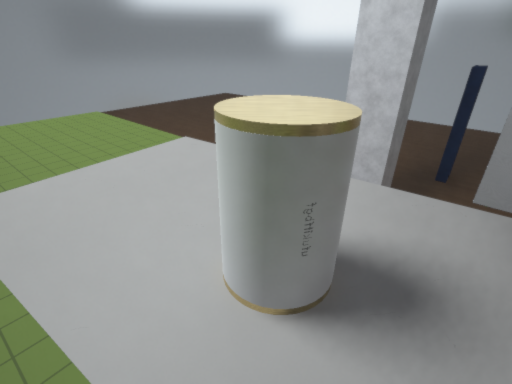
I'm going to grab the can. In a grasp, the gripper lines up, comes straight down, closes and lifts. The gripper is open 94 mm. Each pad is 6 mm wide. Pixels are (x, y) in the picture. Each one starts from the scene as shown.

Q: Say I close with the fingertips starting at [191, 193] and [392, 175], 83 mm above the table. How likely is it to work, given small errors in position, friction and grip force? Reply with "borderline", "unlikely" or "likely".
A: unlikely

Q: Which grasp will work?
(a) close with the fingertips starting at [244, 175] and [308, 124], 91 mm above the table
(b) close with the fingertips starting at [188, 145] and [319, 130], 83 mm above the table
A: (a)

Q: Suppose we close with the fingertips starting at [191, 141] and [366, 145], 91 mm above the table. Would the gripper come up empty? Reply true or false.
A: false

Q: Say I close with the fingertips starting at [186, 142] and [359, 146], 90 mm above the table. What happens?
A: It's held firmly, and lifts cleanly.

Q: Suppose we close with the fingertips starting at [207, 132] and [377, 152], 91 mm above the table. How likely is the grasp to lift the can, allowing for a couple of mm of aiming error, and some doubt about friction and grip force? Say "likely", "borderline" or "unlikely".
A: likely

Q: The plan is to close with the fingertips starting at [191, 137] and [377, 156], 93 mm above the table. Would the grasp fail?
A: No.

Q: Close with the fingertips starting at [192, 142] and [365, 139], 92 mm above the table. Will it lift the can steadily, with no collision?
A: Yes
